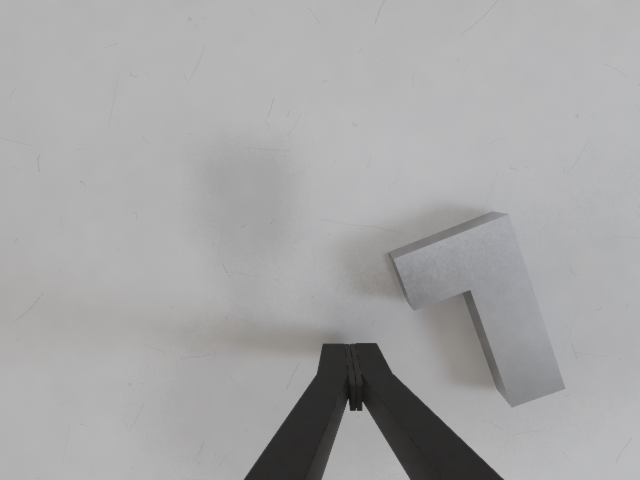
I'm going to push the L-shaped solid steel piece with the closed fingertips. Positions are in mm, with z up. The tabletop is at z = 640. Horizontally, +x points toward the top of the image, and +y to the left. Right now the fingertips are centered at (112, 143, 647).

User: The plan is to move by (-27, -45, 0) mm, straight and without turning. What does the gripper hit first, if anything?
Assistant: Nothing
